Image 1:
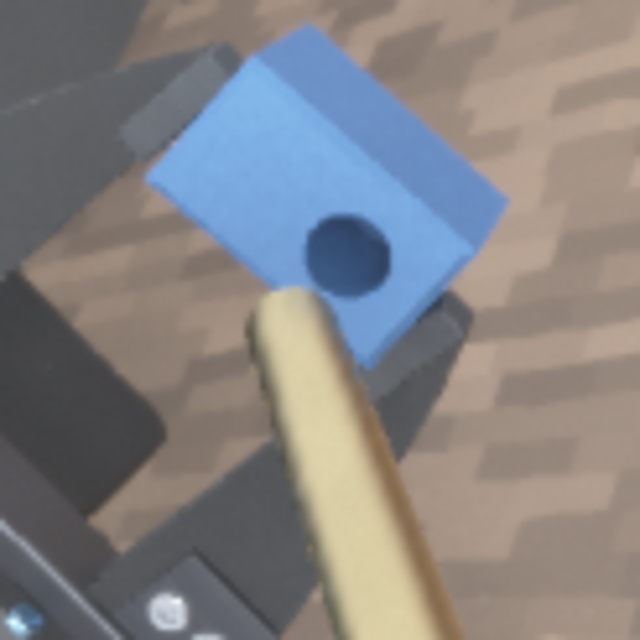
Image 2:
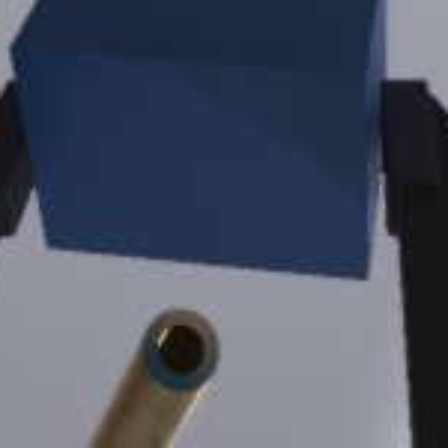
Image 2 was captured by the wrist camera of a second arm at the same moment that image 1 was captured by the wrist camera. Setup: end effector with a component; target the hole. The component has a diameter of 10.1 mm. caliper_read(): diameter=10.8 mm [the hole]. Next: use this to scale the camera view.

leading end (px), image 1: x=292, y=328
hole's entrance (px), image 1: x=347, y=257
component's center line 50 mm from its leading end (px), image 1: x=372, y=560
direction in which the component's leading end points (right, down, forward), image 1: [-0.36, -0.39, 0.84]
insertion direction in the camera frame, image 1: [0.00, -0.27, 0.96]
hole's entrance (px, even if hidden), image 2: x=171, y=195
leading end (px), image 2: x=181, y=349
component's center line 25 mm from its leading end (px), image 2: x=137, y=428
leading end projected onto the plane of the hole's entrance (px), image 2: x=163, y=204
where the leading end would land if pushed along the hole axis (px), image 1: x=343, y=268

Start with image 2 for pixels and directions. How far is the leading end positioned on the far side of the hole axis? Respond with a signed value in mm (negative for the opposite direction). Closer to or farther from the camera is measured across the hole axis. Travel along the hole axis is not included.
-1.1

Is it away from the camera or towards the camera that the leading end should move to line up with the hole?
away

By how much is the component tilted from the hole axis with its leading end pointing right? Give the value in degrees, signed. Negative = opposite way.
17.2

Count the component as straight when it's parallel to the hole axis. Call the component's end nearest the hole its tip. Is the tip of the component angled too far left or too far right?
Too far right

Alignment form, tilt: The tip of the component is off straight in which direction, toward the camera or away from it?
The tip is off straight by 15.6° toward the camera.

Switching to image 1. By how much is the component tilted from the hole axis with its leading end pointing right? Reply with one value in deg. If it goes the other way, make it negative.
-21.1

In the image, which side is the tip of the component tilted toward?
Left
